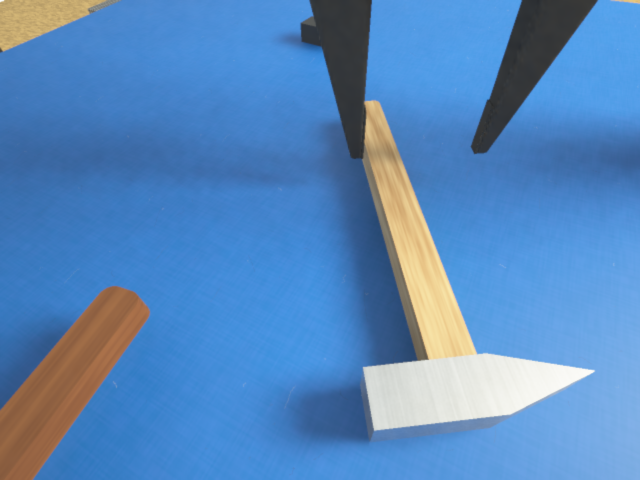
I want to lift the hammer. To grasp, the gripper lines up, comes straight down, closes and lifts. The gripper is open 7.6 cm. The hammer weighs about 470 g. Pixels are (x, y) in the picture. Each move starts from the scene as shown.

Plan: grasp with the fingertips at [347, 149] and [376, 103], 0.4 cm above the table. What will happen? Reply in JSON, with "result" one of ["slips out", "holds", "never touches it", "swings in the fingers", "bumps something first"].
{"result": "slips out"}

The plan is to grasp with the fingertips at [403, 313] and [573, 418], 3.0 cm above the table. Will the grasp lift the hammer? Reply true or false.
false

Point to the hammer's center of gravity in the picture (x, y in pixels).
[442, 358]

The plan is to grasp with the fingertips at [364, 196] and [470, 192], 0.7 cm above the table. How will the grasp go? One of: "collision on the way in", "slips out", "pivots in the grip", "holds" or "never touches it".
pivots in the grip

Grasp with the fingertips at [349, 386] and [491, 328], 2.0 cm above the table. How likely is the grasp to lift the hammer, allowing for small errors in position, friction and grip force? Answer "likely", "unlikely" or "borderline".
borderline

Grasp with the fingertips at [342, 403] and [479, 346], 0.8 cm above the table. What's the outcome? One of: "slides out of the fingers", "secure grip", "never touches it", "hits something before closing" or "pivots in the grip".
secure grip

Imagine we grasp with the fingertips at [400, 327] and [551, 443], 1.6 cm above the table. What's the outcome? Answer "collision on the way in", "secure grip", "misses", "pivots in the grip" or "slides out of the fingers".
secure grip

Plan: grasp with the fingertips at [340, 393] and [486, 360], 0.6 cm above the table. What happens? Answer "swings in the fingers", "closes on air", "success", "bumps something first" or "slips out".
success

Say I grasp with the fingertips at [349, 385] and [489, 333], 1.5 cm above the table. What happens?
It's held firmly, and lifts cleanly.
